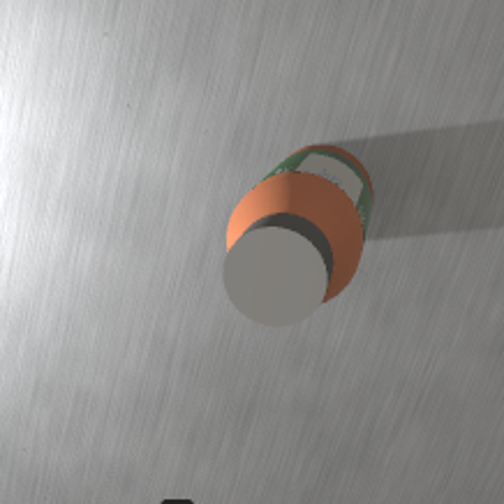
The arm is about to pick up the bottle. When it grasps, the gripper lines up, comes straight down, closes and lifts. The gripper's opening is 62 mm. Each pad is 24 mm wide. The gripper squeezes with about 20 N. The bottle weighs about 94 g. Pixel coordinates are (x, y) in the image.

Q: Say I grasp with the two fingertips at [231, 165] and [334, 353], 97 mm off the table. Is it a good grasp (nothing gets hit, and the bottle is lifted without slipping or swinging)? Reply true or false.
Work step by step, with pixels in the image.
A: Way in: clear.
The fingers overlap it by 16 mm from their tips.
Width at the pads: 27 mm
Once gripped, the pads press on it head-on.
Weight: about 94 g
Center of mass: [306, 223], 0 mm horizontally from the middle of where it's gripped
The pads can hold that.
Answer: true
